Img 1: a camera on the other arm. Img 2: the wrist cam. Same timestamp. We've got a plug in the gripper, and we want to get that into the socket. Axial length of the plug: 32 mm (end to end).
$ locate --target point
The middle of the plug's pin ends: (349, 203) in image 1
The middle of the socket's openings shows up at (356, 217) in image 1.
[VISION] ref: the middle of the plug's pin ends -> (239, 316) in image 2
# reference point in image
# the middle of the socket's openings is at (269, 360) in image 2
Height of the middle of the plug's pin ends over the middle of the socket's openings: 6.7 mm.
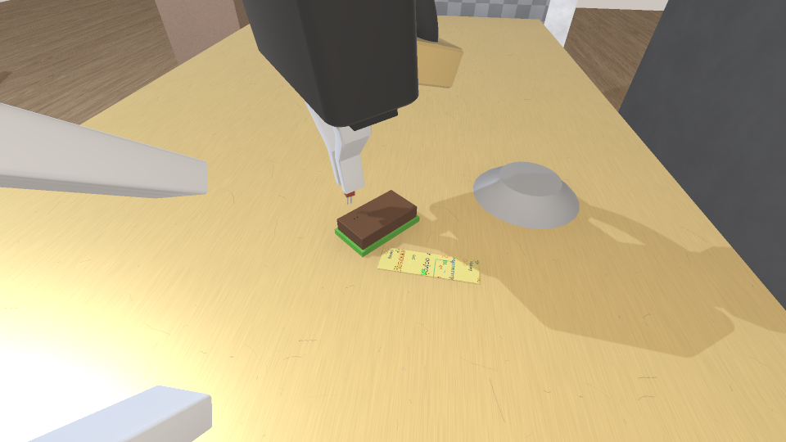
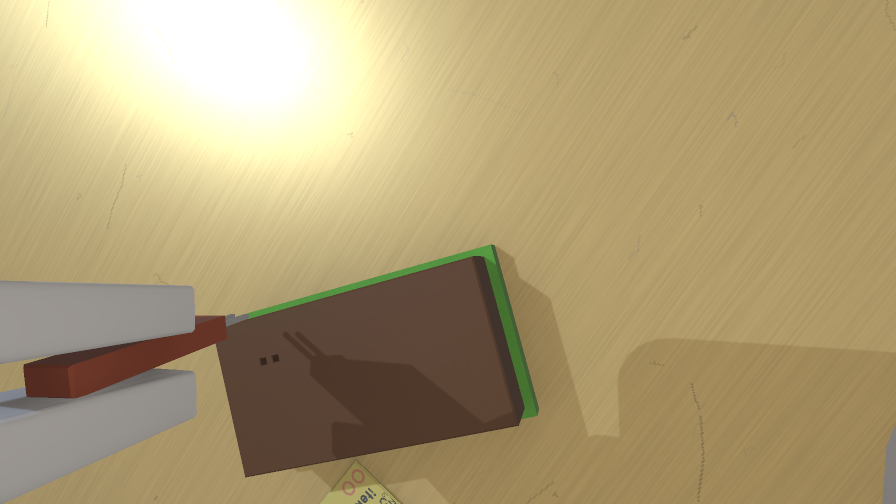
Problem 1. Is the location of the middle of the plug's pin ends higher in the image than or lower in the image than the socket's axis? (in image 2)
Higher
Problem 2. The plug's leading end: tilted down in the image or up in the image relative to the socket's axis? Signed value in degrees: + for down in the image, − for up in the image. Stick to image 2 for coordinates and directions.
-6
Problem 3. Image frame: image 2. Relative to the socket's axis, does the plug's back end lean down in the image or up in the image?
Down
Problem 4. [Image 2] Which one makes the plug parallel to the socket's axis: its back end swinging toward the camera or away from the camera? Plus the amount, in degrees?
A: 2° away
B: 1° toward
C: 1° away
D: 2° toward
A
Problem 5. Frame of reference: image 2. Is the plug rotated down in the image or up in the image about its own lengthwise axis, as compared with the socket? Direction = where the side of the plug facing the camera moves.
Down
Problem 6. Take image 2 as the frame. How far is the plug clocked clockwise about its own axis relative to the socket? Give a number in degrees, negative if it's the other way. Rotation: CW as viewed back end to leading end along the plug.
13
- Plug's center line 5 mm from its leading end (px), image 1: (349, 198)
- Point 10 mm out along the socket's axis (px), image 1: (355, 206)
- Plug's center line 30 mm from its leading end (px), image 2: (68, 375)
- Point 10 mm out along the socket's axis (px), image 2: (231, 372)
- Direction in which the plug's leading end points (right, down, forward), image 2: [0.19, -0.08, 0.98]
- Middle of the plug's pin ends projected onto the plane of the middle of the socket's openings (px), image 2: (264, 311)
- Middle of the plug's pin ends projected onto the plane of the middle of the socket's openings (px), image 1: (350, 211)
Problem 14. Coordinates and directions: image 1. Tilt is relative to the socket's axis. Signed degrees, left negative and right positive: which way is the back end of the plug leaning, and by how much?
+5°
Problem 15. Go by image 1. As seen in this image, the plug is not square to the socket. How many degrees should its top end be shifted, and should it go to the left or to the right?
5 degrees, to the left
